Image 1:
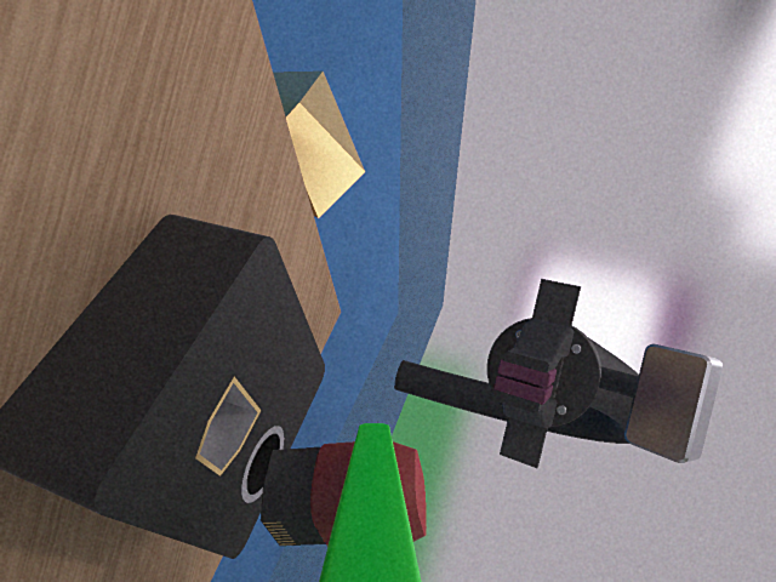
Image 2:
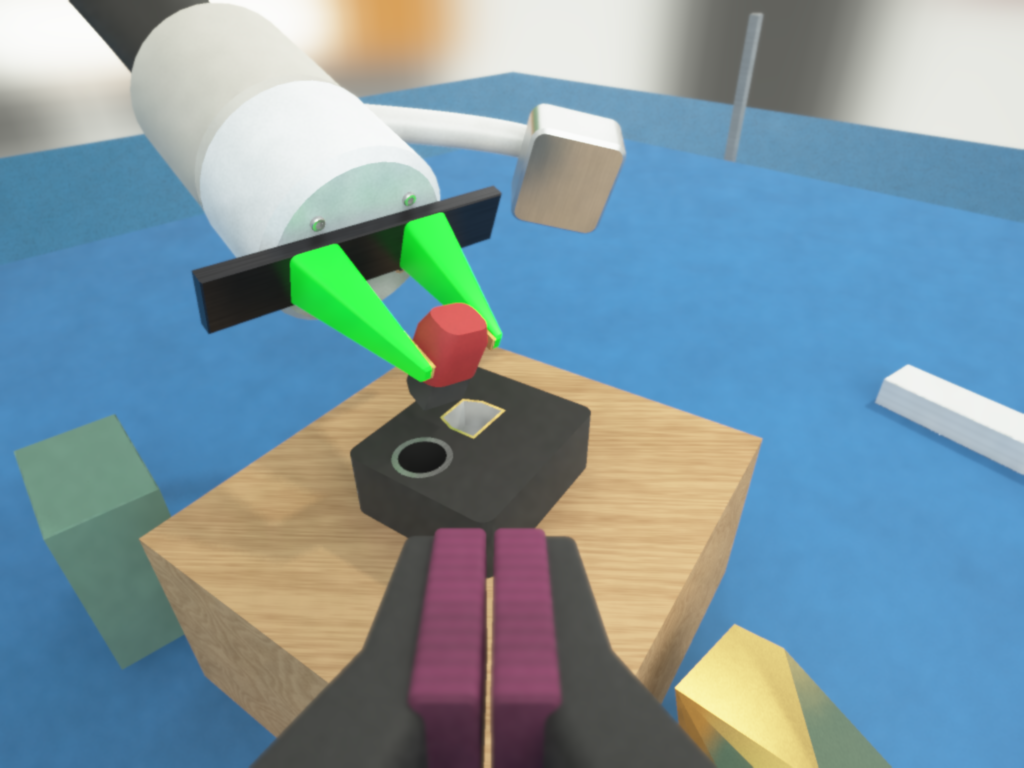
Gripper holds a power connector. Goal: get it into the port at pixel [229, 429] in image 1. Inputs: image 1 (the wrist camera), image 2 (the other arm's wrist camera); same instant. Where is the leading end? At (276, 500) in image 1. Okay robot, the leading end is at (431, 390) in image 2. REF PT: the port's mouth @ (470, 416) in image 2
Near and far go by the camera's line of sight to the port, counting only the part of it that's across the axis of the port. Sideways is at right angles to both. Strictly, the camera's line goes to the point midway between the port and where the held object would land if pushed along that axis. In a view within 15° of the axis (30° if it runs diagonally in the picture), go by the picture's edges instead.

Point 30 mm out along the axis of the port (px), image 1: (359, 476)
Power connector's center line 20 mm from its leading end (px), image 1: (368, 495)
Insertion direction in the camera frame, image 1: [-0.94, -0.23, 0.25]
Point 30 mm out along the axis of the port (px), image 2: (466, 341)
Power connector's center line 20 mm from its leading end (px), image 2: (448, 345)
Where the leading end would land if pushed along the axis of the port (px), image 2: (434, 421)
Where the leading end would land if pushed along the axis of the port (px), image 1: (224, 479)

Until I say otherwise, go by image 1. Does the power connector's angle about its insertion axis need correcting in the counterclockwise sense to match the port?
Yes.

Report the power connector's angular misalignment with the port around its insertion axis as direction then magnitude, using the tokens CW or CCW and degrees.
CW 14

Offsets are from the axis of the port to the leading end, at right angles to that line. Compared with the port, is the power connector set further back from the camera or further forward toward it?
Further back

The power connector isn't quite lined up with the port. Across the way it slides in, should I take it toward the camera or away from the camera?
toward

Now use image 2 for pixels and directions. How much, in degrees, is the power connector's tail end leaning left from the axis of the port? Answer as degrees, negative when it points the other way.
-20
